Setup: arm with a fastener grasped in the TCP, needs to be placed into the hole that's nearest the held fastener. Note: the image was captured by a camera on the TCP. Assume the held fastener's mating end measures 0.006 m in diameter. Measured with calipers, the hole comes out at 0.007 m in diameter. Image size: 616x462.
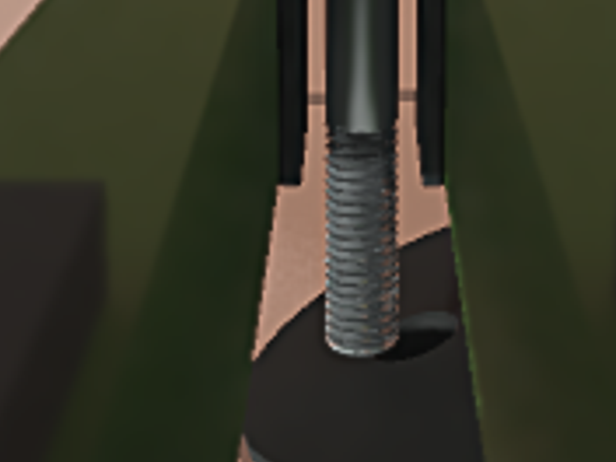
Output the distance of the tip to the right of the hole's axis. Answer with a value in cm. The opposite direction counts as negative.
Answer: -0.4
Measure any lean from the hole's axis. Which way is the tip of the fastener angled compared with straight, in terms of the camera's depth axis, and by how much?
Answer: Away from the camera, 3°
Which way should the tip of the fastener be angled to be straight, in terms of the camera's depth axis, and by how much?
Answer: Toward the camera, 3°
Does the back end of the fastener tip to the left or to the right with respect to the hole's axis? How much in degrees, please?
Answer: right, 19°
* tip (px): (361, 340)
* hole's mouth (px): (413, 335)
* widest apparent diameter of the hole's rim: 85 px
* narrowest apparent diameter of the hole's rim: 36 px
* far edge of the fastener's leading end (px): (357, 324)
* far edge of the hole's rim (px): (407, 319)
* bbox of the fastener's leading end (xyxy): [326, 324, 396, 356]
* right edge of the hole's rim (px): (453, 320)
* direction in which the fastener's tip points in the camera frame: [0.00, 0.99, 0.17]
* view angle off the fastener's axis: 64°
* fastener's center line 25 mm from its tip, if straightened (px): (258, 56)
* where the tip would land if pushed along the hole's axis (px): (369, 362)
